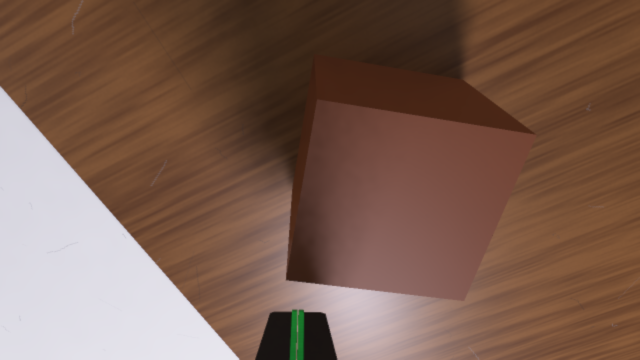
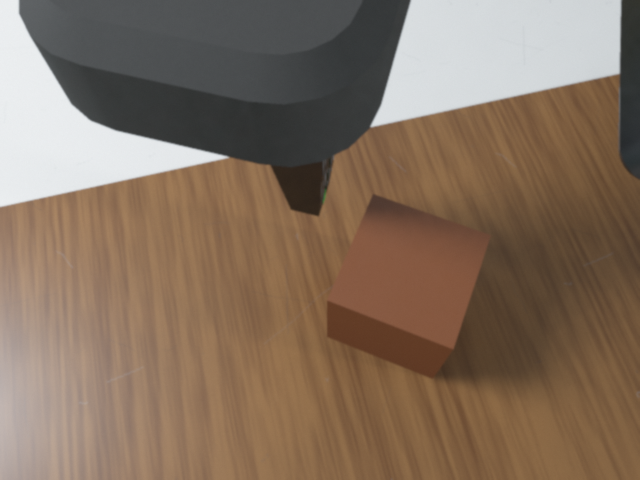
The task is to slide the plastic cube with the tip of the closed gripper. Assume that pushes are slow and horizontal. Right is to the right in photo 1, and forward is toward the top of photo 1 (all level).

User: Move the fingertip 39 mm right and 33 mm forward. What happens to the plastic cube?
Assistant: It slides, and turns counterclockwise by about 20° (seen from above).

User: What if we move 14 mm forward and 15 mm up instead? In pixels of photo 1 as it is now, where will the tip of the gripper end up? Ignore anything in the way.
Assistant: (294, 330)

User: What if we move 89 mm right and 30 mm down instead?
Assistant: (547, 254)

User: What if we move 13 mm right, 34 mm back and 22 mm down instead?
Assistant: (336, 342)

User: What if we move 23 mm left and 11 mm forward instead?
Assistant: (211, 296)

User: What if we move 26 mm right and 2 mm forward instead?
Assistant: (387, 315)

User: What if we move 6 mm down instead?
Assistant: (298, 308)

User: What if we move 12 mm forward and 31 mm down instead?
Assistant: (298, 227)
